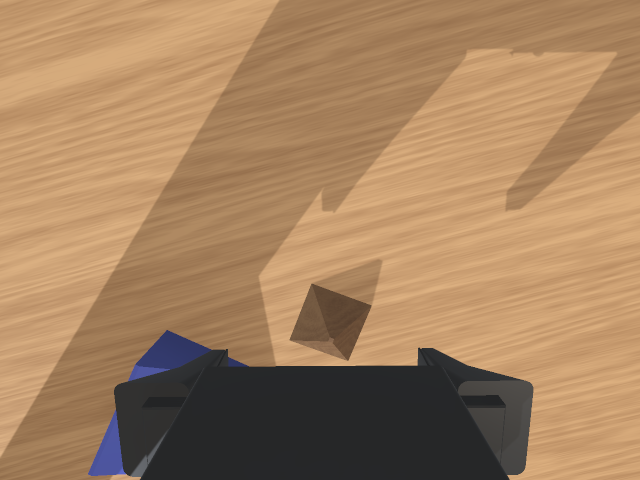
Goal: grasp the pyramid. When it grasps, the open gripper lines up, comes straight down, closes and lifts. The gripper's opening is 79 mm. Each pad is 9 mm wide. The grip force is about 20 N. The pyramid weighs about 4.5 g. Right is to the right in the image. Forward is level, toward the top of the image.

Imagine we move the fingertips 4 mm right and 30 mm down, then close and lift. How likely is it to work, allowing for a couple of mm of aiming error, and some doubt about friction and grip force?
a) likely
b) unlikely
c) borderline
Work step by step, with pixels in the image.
Open fingertips: (250, 330) and (411, 329)
Their height above the table: 7 mm
Way in: clear.
The fingers overlap it by 13 mm from their tips.
They meet a corner or a slope.
That's too steep for friction to hold.
Answer: b

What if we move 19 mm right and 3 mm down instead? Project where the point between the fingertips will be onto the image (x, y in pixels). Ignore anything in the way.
(367, 354)

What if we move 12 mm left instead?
(295, 358)

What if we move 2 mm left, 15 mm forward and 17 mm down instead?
(317, 309)

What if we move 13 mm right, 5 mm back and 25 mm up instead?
(360, 405)
